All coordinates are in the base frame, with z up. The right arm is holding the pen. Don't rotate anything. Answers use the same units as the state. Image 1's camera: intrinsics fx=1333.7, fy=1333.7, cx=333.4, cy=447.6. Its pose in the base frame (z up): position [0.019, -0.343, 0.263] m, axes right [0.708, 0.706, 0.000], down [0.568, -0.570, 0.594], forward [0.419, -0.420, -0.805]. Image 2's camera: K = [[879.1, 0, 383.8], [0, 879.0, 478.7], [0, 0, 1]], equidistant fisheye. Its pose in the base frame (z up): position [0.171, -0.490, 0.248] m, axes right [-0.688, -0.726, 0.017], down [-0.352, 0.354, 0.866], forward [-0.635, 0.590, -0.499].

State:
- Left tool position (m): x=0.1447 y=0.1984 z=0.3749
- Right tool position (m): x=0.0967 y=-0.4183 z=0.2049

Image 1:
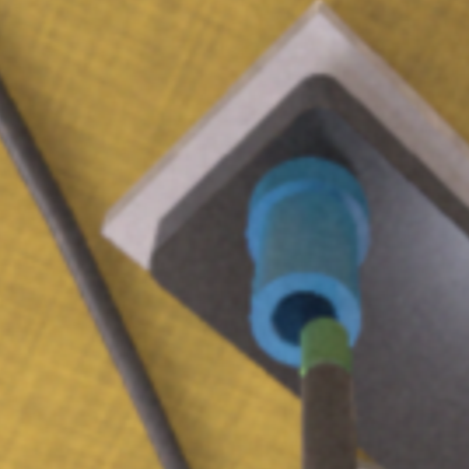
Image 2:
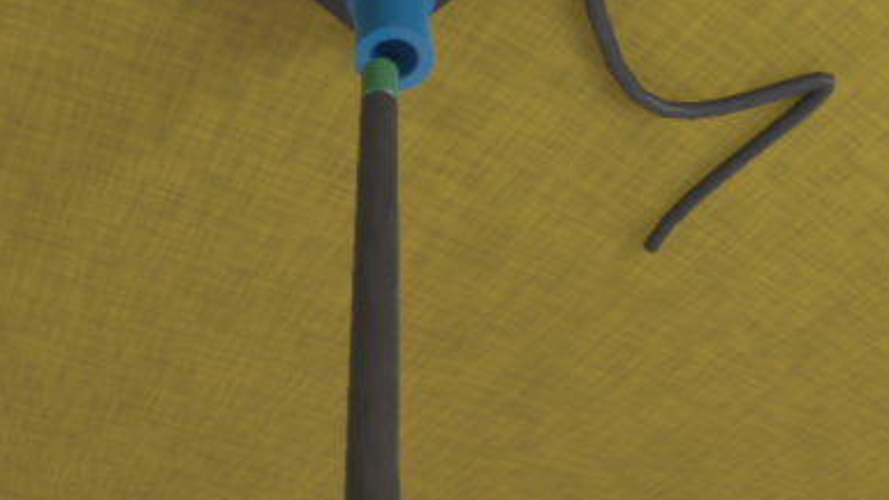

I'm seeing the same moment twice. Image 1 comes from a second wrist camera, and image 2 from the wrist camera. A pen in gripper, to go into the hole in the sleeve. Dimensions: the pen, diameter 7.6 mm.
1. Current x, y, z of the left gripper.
x=0.1447 y=0.1984 z=0.3749
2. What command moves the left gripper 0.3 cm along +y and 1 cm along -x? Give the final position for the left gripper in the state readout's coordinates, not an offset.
x=0.1347 y=0.2014 z=0.3749
